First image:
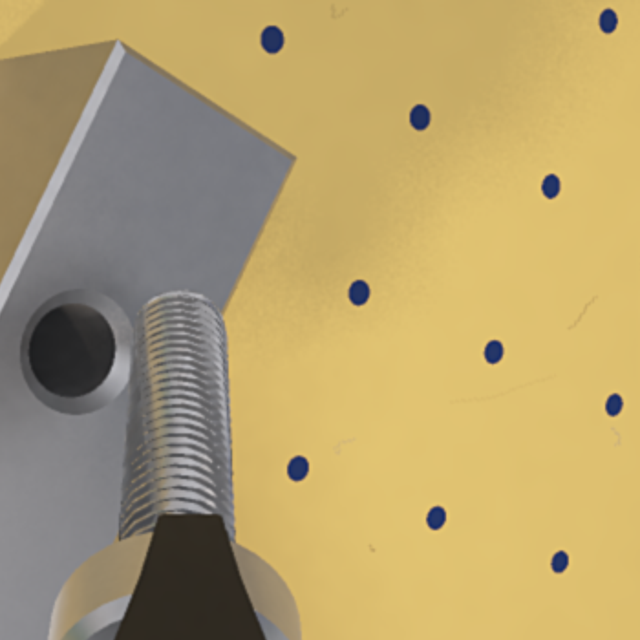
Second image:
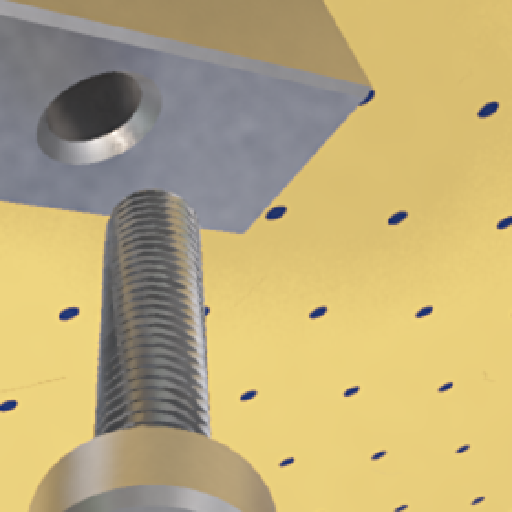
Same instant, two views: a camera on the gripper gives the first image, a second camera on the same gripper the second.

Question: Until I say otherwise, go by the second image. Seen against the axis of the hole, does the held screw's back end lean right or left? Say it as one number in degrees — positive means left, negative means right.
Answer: +10
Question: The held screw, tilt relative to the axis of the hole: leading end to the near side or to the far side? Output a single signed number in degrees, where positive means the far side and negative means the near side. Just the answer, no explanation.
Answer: +33
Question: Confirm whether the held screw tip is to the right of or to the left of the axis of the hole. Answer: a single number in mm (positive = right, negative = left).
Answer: +0.4
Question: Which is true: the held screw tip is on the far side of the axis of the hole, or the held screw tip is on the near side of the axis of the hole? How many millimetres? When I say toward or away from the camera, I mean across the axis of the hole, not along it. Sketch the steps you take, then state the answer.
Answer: The second image: leading end at (152, 229), hole at (99, 119)
The first image: leading end at (179, 330), hole at (78, 352)
Let g be the gap along the axis, d the offset away from the second image's camera, and s the offset to the right in the second image
s ≈ 0.4 mm
In the second image it looks 15.2 mm out along the axis: 0.79 g + 0.61 d = 15.2
In the first image it looks -5.8 mm across the axis (down is positive): -0.59 d - 0.81 s = -5.8
Solving: g = 12.1 mm, d = 9.3 mm
So: Far side, 9.3 mm
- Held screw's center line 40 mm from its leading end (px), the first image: (177, 503)
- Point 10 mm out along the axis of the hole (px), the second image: (126, 179)
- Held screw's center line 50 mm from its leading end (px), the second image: (152, 457)
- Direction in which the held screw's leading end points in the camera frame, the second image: [0.00, -0.51, 0.86]
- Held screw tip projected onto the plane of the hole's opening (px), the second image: (120, 158)
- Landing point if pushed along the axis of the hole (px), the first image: (138, 321)
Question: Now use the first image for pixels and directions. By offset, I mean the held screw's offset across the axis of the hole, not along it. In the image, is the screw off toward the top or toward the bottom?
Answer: Top
